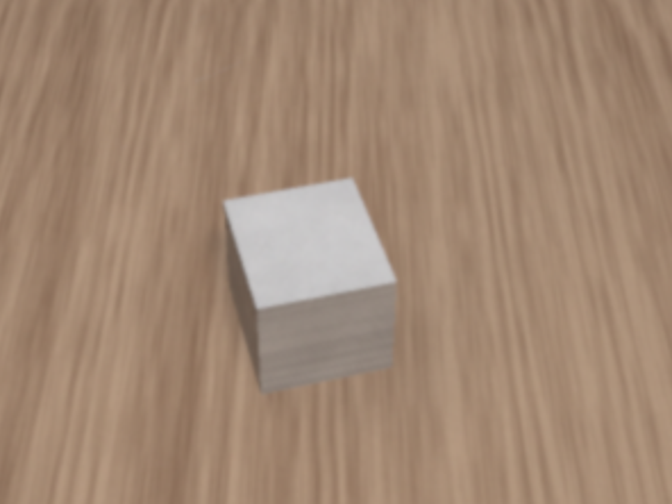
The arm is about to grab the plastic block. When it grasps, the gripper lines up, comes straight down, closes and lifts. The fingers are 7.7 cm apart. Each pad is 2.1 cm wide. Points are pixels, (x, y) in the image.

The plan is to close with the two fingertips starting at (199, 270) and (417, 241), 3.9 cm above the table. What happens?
It's held firmly, and lifts cleanly.
